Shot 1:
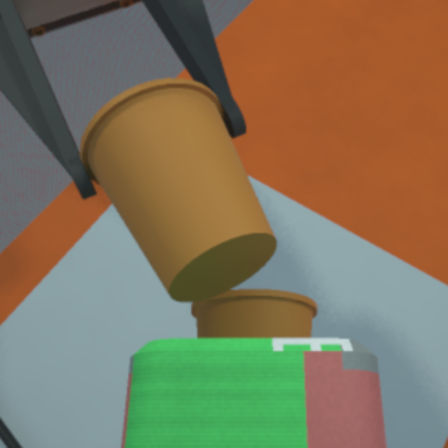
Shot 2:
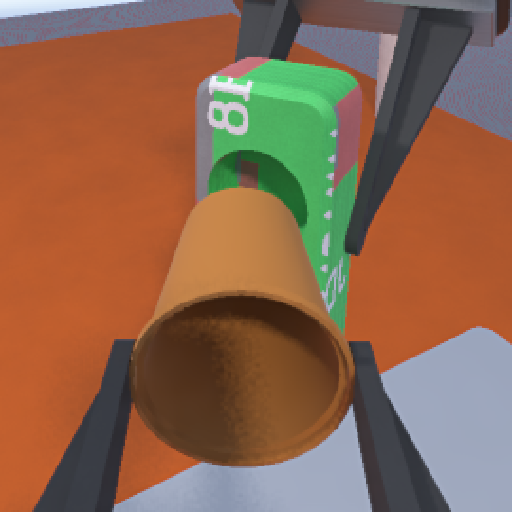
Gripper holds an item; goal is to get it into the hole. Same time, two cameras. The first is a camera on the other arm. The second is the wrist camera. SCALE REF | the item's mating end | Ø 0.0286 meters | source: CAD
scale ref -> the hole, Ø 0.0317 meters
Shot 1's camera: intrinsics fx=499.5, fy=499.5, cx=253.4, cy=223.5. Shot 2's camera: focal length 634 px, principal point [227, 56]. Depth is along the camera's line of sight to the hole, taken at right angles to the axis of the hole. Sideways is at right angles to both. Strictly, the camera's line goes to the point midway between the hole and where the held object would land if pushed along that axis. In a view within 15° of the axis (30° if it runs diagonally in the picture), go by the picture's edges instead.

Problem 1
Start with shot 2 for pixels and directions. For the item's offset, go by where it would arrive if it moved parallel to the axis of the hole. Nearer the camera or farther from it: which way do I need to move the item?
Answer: Farther from it.

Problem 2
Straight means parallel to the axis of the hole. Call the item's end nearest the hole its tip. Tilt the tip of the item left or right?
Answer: Right

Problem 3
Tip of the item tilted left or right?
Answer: Left

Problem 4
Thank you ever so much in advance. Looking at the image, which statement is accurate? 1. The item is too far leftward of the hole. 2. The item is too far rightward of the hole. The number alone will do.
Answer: 2

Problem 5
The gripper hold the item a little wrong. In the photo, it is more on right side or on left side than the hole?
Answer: Right side
